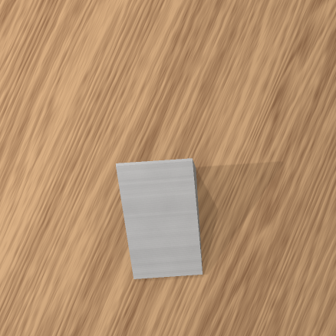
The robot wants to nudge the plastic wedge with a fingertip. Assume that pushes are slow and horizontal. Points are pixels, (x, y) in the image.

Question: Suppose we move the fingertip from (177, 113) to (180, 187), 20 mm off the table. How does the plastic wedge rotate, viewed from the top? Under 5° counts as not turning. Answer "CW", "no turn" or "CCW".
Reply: CW
